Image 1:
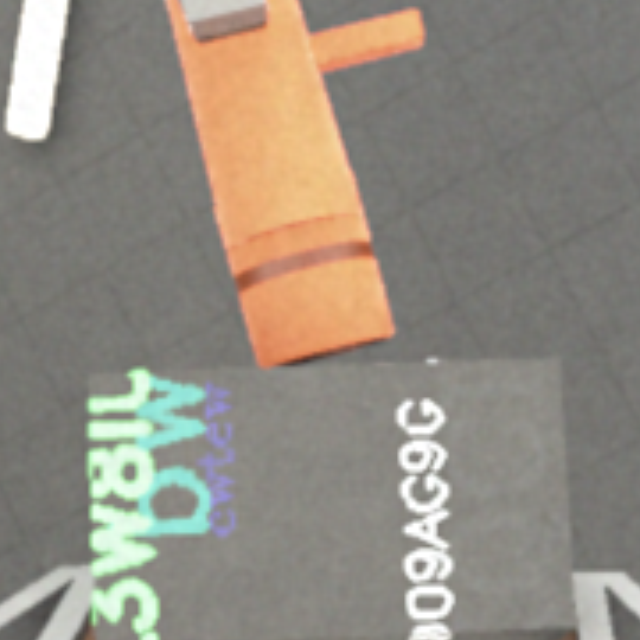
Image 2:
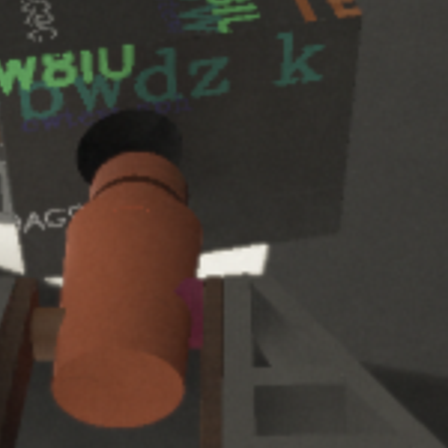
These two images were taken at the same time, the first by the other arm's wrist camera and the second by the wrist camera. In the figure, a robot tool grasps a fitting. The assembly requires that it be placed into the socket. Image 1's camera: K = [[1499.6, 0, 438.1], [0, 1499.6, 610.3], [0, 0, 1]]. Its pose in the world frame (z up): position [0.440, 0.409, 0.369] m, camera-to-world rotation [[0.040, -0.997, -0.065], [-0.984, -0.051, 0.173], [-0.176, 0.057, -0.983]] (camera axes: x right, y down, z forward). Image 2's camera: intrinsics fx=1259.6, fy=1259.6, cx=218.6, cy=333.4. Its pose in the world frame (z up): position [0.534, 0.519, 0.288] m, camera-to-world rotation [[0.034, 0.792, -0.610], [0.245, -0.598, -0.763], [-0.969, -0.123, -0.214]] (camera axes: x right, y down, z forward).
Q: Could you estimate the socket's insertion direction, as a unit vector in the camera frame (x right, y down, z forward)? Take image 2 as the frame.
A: [-0.23, -0.72, 0.65]
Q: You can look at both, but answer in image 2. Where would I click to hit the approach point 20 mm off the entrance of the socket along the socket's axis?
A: [172, 300]
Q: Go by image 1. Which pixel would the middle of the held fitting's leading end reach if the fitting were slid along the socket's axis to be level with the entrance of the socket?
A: [330, 416]
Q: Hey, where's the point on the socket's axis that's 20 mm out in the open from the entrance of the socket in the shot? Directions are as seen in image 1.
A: [296, 128]
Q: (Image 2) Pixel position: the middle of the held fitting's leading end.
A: [140, 193]
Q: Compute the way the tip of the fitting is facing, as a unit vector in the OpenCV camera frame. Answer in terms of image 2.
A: [0.00, -0.57, 0.82]
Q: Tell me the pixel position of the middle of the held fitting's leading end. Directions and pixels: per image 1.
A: [327, 353]
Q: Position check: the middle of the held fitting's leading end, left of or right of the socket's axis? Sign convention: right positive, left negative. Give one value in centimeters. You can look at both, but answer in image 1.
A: 0.14
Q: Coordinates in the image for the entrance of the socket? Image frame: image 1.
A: [308, 416]
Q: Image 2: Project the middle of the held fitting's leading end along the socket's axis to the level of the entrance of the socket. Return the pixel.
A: [132, 164]
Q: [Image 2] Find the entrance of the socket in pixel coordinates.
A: [130, 153]
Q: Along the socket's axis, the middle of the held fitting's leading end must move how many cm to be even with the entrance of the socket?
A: 0.43 cm
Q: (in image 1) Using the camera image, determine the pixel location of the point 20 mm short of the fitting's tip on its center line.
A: [245, 51]
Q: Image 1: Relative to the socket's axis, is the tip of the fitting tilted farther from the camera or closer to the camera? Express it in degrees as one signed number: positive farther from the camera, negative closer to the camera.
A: 13.3
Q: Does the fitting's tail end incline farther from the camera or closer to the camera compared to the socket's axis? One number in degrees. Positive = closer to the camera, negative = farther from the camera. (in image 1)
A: 13.3
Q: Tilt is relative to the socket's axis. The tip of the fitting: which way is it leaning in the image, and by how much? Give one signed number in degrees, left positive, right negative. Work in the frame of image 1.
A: -13.1°
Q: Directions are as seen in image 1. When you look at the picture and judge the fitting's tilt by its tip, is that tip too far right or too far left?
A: The tip is too far right.
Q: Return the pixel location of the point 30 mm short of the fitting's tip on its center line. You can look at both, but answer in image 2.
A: [118, 386]
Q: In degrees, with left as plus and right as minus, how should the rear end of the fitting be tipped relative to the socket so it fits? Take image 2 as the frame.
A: -10.7°
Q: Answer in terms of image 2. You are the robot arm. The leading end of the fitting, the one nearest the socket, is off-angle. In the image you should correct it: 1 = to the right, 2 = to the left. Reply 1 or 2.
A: 2
